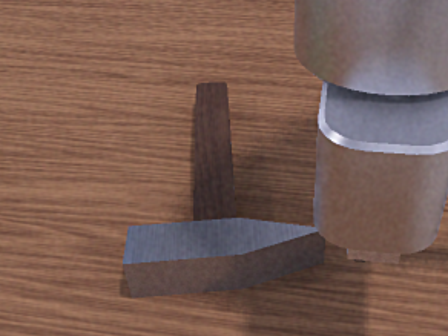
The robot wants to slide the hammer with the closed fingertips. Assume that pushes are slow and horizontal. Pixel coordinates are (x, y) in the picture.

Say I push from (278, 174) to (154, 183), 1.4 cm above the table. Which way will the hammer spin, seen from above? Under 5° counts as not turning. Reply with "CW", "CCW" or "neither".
CCW
